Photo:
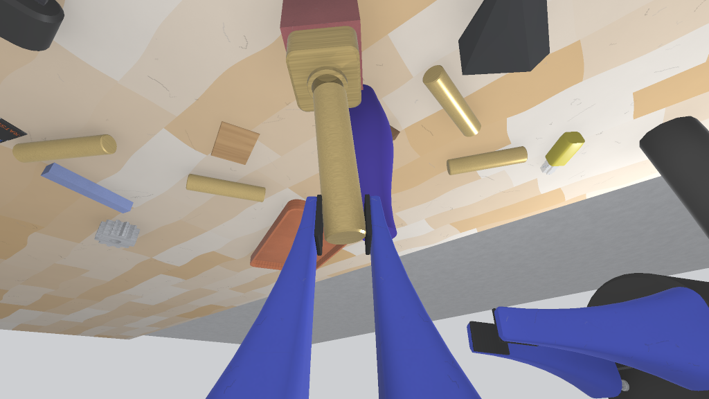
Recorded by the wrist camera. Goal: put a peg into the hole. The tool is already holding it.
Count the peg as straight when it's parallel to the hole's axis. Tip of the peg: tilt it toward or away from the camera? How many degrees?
Away, 7°
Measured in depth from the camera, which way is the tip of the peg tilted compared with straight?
Toward the camera
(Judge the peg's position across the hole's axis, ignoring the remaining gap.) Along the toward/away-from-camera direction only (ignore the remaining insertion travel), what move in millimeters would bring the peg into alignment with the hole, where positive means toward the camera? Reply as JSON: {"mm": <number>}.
{"mm": -7.2}
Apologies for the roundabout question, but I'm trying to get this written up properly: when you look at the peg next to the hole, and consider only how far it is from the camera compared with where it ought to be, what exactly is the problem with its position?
It's too close to the camera
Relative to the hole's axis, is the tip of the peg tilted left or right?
Left
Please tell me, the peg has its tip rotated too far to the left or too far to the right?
Too far to the left.
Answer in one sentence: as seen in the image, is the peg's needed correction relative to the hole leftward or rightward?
Its needed correction is leftward.
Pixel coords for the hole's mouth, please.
(327, 88)
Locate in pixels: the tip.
(329, 94)
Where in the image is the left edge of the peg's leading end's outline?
(314, 95)
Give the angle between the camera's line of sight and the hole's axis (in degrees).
37°
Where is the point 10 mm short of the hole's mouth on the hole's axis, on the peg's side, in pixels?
(328, 101)
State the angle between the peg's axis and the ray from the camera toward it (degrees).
45°
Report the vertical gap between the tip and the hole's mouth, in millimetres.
13.8 mm
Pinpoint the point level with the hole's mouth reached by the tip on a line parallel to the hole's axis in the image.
(328, 75)
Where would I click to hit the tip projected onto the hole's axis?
(328, 107)
